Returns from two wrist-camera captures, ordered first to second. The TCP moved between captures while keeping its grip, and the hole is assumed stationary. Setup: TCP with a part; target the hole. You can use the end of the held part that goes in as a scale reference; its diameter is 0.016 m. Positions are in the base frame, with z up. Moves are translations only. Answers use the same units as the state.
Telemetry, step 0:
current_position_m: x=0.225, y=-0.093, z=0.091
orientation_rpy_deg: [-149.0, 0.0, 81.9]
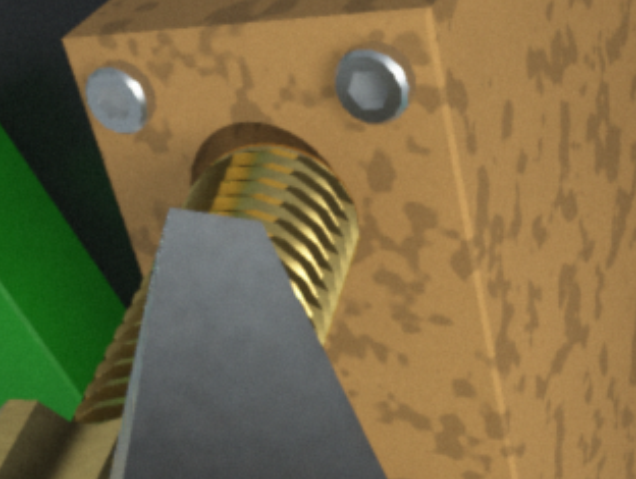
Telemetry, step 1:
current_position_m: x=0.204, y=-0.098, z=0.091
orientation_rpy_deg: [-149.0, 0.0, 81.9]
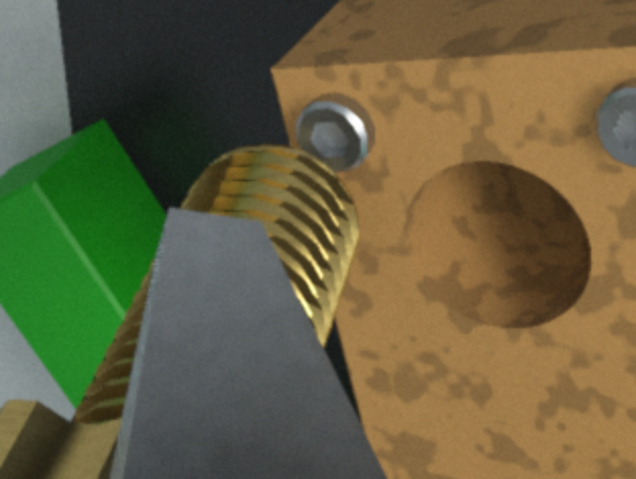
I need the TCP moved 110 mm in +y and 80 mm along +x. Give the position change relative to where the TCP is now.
x=0.080, y=0.110, z=0.000
